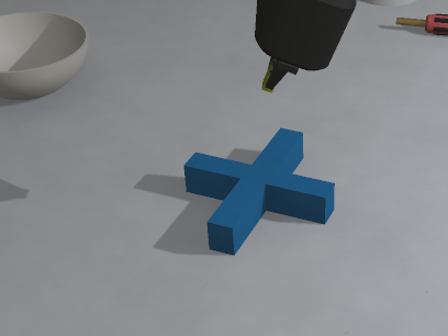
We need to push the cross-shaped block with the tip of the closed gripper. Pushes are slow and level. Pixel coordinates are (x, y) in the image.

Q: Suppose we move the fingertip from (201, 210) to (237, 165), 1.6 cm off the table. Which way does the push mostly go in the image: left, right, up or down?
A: up

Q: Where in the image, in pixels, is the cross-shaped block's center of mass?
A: (258, 187)

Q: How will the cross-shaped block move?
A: It slides, and turns clockwise by about 30° (seen from above).
